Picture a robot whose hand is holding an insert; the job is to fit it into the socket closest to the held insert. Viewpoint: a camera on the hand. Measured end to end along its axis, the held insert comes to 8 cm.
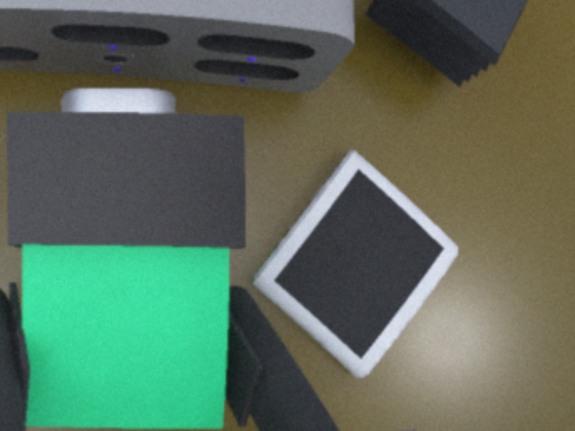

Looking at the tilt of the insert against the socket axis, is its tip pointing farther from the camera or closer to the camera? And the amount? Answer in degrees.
0°
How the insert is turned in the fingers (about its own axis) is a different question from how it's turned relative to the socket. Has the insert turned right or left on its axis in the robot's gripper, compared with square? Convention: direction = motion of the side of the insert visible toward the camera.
left
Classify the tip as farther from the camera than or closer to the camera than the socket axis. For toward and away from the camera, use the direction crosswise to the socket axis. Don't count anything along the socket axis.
farther
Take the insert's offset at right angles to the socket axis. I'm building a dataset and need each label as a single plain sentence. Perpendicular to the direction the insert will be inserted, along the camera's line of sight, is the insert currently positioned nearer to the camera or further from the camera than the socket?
It is positioned further from the camera.
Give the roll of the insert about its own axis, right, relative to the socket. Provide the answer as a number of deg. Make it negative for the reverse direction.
7
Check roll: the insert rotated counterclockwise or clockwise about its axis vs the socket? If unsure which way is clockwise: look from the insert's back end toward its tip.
clockwise
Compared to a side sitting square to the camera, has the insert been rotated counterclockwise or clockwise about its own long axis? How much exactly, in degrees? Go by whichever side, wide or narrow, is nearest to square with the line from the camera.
clockwise, 5°
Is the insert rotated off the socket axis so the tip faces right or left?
left
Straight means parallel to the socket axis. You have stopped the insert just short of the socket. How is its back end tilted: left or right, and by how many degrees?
Right, 5°
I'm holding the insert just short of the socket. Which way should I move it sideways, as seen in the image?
Left.
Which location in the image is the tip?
[118, 94]
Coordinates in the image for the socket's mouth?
[110, 35]
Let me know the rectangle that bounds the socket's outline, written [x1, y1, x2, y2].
[50, 24, 169, 45]
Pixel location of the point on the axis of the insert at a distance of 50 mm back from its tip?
[120, 291]
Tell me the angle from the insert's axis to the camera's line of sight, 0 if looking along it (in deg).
77°
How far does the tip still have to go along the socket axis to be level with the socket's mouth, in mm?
14 mm
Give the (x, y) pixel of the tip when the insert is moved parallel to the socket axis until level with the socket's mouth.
[121, 42]
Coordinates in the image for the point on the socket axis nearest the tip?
[107, 88]
